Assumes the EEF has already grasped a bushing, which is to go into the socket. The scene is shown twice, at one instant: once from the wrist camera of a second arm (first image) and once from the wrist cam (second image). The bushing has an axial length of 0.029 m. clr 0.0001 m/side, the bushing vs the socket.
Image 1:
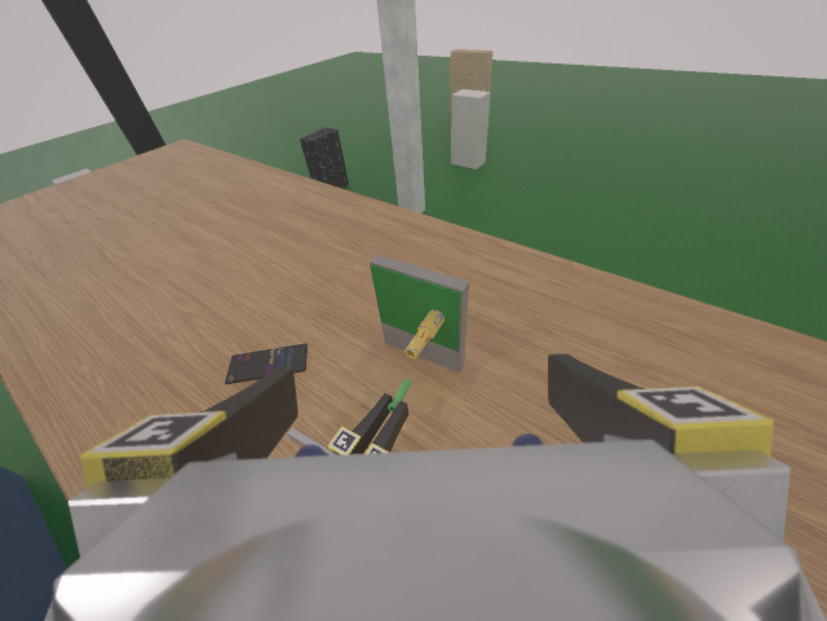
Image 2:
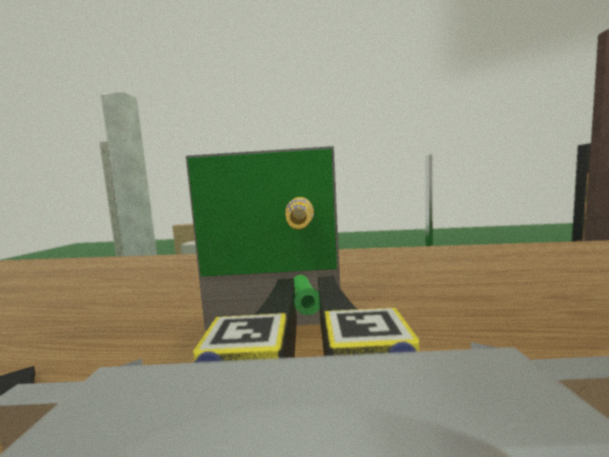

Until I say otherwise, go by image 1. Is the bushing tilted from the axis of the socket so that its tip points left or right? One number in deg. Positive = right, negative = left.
-5
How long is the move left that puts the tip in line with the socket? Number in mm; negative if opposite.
10.6
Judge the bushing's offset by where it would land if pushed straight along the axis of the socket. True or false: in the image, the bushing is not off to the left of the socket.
True
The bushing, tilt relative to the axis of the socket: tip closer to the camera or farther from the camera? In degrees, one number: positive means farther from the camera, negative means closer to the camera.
6
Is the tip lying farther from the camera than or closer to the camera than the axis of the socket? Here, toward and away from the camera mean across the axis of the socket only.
farther
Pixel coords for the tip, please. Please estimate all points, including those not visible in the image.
x=408, y=381
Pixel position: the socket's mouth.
x=410, y=354
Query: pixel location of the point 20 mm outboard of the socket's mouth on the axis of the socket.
x=397, y=372
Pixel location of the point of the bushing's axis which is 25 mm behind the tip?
x=395, y=405
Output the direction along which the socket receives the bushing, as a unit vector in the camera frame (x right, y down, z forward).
[0.49, -0.64, 0.59]
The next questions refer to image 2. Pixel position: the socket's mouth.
x=298, y=216
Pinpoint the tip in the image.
x=300, y=282
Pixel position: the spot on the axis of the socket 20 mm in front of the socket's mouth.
x=297, y=221
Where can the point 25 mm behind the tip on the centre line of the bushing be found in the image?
x=306, y=298
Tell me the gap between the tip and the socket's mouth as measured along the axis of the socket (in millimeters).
7.4 mm
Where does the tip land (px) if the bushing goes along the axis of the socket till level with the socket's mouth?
x=300, y=278
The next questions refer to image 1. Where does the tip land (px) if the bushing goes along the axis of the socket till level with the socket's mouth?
x=412, y=374
